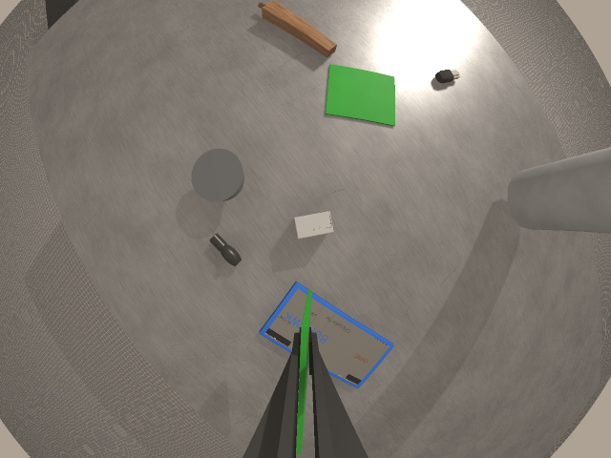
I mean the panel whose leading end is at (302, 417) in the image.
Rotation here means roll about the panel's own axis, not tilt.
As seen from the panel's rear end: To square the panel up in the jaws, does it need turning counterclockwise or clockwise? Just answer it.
Counterclockwise

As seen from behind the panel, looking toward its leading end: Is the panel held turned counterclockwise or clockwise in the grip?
Clockwise
